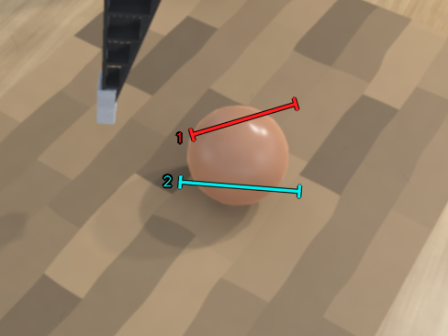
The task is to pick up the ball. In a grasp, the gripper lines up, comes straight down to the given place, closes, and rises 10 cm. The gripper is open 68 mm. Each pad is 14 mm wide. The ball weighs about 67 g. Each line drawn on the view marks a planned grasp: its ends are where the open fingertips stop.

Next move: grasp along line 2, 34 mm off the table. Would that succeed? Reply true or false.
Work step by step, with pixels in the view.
Open fingertips: (180, 182) and (299, 191)
Way in: clear.
The fingers overlap it by 16 mm from their tips.
They meet a corner or a slope.
That's too steep for friction to hold.
Answer: false
